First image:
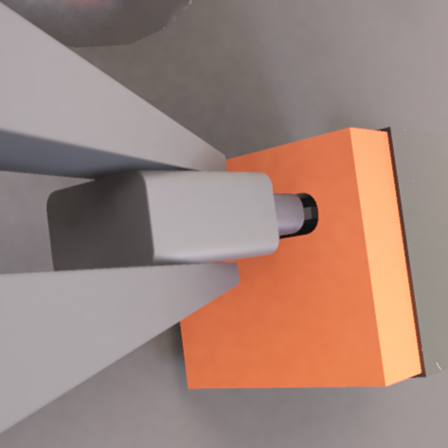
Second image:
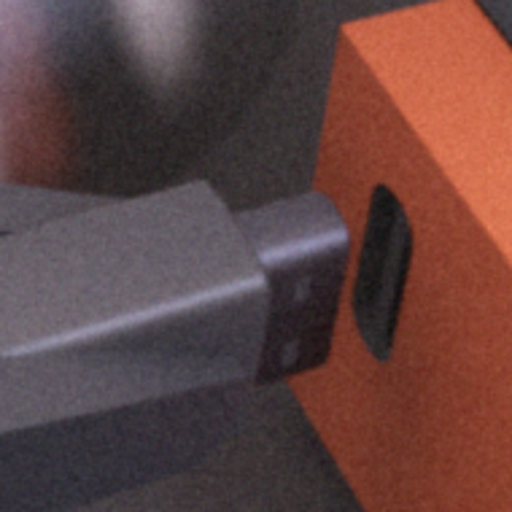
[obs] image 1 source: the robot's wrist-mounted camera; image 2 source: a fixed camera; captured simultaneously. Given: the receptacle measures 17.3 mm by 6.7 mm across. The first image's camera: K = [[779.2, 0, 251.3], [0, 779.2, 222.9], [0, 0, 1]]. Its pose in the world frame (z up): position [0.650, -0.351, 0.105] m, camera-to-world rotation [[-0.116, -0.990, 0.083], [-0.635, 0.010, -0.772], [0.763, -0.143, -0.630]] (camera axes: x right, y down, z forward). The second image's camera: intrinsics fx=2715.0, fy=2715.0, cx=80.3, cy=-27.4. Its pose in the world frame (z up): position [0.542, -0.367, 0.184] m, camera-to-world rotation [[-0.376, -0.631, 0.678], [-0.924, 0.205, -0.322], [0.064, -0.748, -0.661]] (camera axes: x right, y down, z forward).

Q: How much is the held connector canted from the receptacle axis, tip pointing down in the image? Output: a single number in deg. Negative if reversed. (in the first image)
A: -1
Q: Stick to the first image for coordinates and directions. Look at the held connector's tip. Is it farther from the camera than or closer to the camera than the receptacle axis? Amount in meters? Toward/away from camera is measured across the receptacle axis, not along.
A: Closer, 0.0015 m
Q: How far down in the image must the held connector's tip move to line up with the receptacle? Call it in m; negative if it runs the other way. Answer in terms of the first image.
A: +0.0002
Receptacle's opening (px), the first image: (274, 219)
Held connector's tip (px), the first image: (261, 218)
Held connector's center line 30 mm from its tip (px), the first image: (112, 227)
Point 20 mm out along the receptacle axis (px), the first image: (188, 222)
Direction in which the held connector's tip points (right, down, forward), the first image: [0.63, -0.04, 0.77]
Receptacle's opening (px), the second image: (381, 274)
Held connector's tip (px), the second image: (322, 279)
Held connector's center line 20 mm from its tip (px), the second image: (84, 350)
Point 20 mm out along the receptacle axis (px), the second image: (147, 342)
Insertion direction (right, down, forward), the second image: [0.92, -0.22, 0.33]
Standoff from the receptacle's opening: 0.0054 m
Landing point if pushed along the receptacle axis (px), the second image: (384, 261)
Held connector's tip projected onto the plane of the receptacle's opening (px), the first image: (281, 217)
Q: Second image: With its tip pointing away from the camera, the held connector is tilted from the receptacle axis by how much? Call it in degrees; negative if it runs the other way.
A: 0
